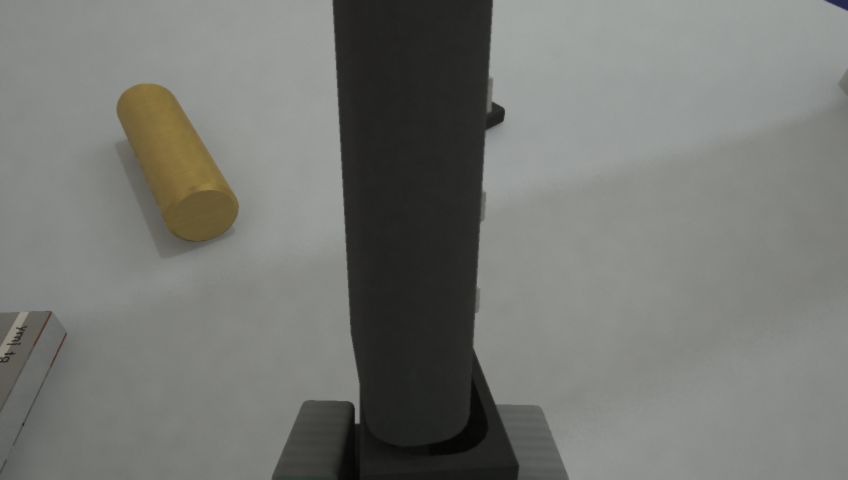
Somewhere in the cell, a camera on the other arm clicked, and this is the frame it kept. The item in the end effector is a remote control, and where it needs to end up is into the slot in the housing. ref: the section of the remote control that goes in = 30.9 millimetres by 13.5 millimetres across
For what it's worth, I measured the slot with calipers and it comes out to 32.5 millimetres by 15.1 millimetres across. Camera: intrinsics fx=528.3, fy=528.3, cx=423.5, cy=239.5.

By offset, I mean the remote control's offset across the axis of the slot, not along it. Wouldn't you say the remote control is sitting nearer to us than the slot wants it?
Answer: Yes
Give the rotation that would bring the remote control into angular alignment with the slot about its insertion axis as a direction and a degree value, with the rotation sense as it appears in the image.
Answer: clockwise 6 deg
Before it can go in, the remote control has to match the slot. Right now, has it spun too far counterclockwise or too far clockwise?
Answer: counterclockwise
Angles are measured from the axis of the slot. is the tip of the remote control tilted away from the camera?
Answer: yes
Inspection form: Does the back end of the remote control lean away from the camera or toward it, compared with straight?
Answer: The back end leans 4° toward the camera.
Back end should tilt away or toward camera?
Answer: away
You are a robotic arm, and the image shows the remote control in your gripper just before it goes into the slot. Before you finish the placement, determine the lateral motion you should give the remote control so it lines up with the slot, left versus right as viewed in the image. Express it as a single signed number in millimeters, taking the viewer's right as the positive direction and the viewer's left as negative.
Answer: +3.0 mm
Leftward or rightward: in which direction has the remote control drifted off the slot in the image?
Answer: Leftward
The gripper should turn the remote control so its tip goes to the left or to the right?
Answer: So the tip goes to the left.
